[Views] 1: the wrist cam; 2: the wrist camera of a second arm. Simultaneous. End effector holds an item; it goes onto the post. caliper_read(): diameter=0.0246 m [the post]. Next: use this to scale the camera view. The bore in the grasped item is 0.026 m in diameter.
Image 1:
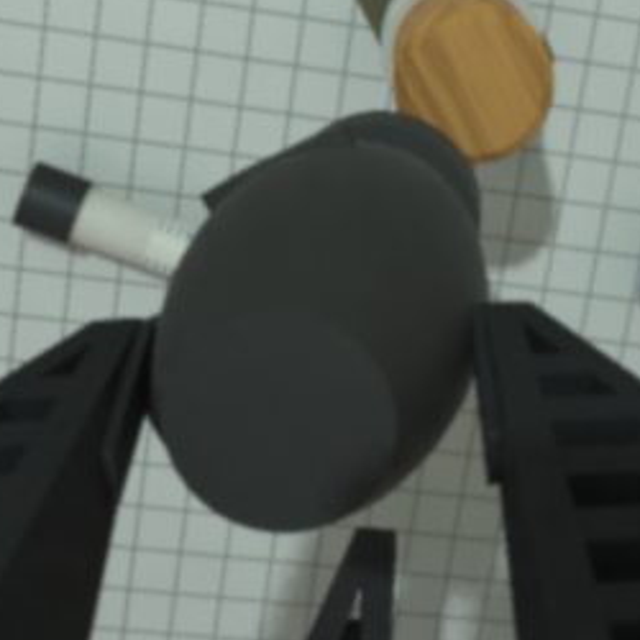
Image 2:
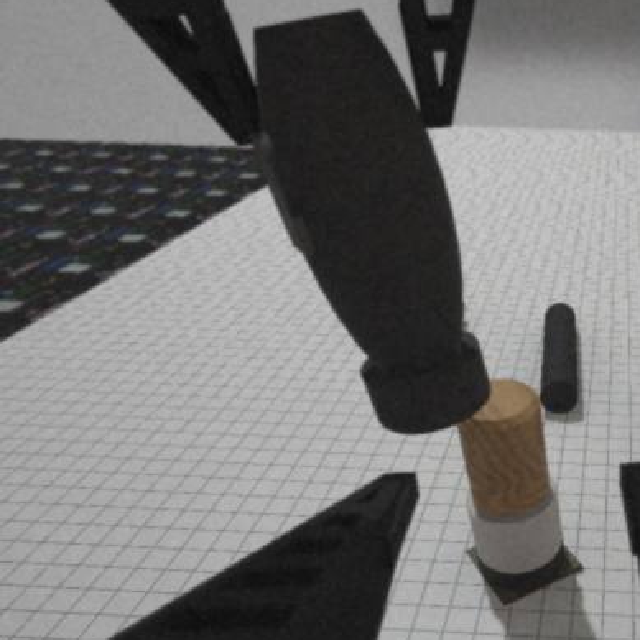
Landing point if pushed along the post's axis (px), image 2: (443,437)
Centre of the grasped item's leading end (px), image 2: (435,401)
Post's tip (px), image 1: (474,88)

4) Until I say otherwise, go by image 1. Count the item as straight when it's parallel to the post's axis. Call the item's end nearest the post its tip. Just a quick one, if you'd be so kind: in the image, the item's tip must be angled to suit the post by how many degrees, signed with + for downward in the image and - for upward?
-3°
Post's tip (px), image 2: (496,398)
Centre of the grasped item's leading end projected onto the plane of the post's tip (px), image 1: (382,189)
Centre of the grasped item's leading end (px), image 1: (381,209)
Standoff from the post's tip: 11.6 mm
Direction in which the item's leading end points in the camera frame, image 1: [0.05, -0.22, 0.98]
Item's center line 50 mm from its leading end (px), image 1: (335,306)

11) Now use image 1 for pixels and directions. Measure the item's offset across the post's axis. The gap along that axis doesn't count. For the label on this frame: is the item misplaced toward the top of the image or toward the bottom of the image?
Bottom

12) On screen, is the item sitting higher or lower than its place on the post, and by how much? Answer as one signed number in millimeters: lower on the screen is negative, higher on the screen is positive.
-15.7 mm
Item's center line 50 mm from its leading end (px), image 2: (370,204)

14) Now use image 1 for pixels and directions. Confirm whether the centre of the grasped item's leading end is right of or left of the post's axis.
Left

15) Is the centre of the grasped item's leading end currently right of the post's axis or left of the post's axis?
Left
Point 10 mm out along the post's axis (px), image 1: (479,100)

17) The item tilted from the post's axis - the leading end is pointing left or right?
Right

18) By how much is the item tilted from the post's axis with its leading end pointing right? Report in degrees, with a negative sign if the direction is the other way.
+5

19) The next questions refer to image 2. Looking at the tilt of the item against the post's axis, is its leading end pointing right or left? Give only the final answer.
Right

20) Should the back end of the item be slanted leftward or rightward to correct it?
It should be slanted rightward.

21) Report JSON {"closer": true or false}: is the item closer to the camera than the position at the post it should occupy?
{"closer": true}

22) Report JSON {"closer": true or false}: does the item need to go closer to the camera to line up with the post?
{"closer": false}

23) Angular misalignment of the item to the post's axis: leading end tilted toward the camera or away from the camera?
Toward

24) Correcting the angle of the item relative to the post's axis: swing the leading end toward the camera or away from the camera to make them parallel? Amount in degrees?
Away, 4°
